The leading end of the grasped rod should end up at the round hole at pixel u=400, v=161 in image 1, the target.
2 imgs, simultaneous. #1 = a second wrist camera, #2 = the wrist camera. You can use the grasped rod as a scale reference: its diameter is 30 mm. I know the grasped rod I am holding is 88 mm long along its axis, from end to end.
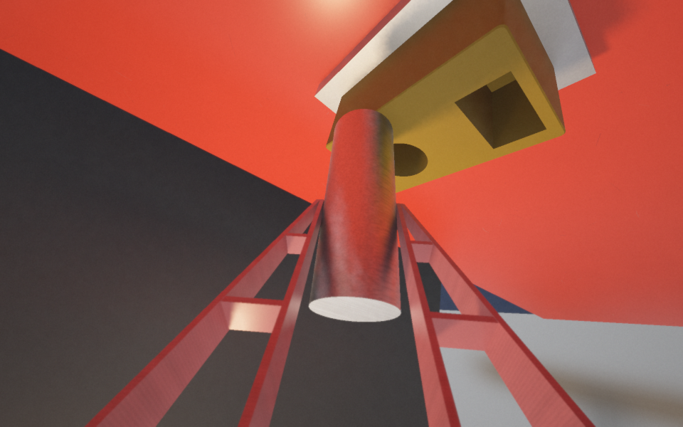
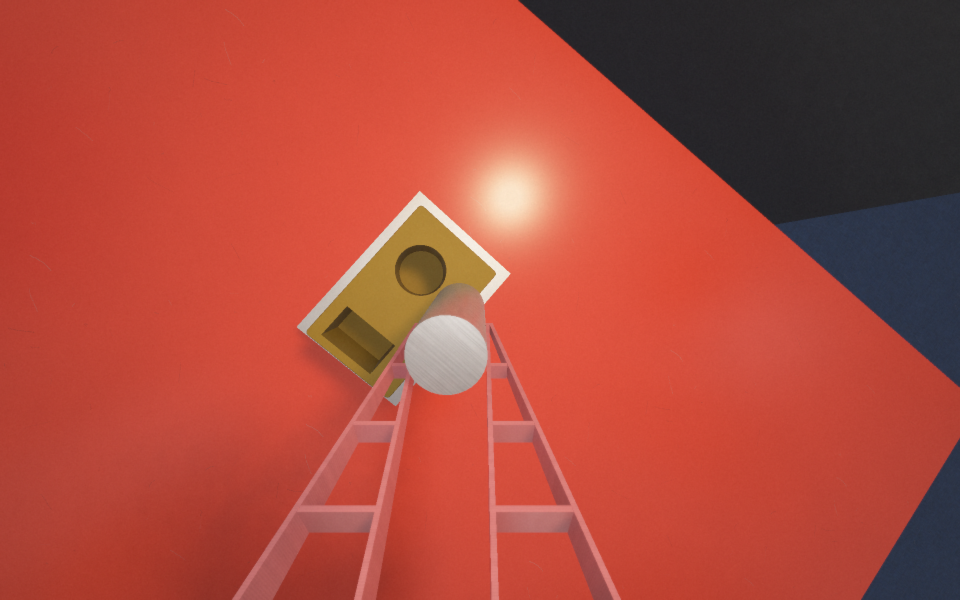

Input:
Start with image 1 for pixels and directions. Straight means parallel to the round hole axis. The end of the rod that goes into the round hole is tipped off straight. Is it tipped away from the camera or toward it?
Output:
away

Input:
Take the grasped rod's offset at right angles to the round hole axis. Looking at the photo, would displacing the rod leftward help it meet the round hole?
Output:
No

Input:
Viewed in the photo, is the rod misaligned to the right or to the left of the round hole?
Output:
Left

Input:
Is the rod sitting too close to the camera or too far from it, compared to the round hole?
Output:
Too close

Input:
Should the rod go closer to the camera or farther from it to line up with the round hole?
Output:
Farther

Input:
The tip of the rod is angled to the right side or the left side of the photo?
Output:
It is angled to the left side.

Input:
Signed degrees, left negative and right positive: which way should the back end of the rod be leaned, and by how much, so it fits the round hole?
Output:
-8°

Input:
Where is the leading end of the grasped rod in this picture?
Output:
(363, 134)

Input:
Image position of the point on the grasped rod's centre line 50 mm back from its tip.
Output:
(359, 215)

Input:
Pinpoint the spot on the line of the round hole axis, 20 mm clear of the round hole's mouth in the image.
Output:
(396, 189)

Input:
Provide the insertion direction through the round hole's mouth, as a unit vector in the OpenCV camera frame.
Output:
[0.22, -0.88, 0.43]

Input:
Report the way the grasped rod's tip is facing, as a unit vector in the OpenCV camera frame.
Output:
[0.08, -0.83, 0.56]

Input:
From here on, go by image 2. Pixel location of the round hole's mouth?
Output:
(420, 270)

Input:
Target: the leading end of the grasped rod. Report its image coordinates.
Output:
(459, 308)

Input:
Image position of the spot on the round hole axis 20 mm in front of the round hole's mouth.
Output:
(420, 268)

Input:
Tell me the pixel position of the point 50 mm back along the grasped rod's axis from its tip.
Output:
(453, 329)

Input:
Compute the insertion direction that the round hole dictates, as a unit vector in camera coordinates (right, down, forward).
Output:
[-0.15, -0.04, 0.99]

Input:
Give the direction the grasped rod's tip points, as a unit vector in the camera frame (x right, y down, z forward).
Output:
[0.00, -0.17, 0.98]

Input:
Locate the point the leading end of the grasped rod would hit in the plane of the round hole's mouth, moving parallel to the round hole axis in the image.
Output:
(458, 307)

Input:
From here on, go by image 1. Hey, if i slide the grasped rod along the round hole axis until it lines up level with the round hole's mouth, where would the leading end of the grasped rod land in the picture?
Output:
(365, 127)
